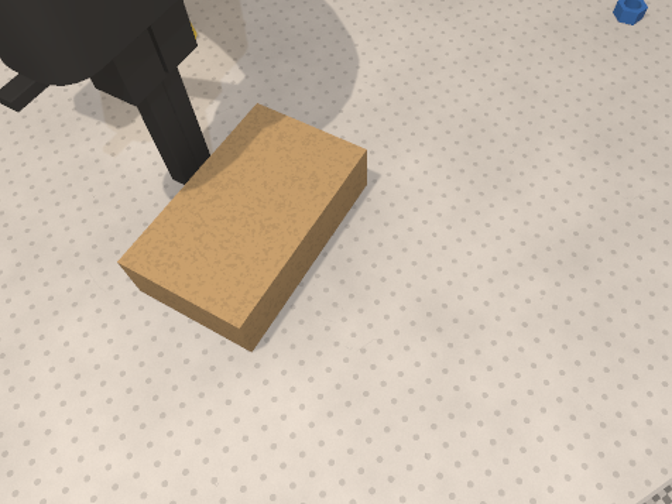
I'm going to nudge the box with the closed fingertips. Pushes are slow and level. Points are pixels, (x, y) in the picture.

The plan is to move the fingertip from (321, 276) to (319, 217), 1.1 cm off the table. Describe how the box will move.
It slides, and turns counterclockwise by about 10° (seen from above).
